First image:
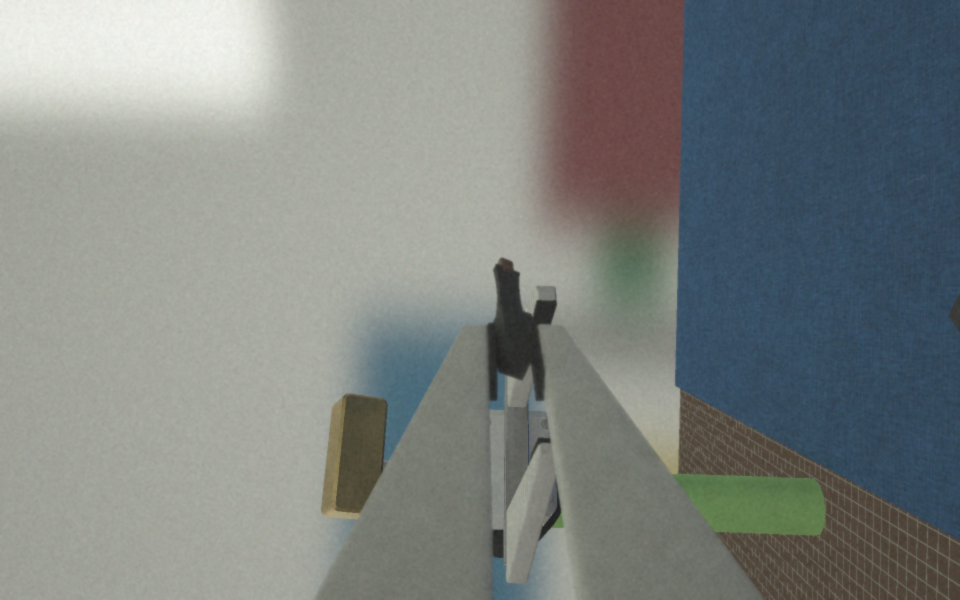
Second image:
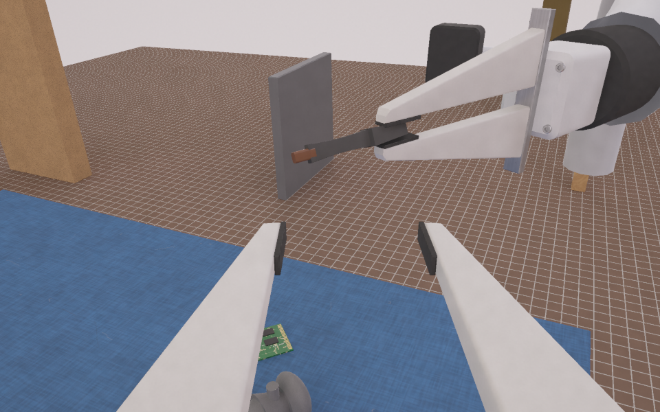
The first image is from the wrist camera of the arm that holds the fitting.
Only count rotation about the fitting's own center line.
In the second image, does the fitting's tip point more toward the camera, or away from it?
toward

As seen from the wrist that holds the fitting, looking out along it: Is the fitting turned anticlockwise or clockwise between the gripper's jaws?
clockwise

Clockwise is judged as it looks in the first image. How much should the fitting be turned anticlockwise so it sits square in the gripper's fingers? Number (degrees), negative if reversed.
+22
